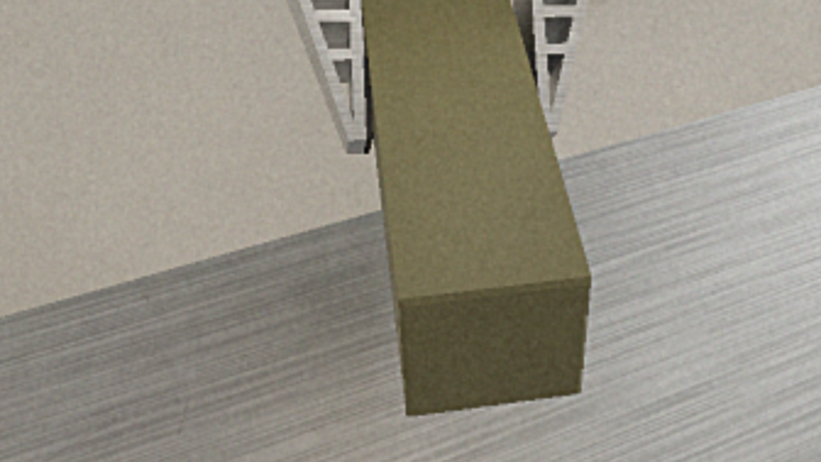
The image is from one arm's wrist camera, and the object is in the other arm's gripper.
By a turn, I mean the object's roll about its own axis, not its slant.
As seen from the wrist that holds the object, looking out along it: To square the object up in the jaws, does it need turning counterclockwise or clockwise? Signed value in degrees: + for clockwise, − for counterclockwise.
-5
